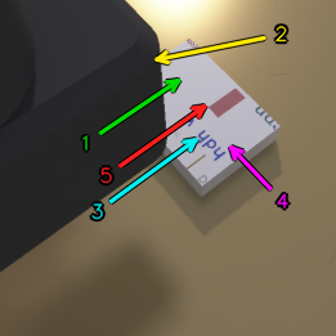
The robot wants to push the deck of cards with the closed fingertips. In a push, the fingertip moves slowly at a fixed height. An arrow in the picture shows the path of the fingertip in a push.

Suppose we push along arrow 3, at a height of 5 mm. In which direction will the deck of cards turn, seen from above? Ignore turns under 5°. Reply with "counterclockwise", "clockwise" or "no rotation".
counterclockwise
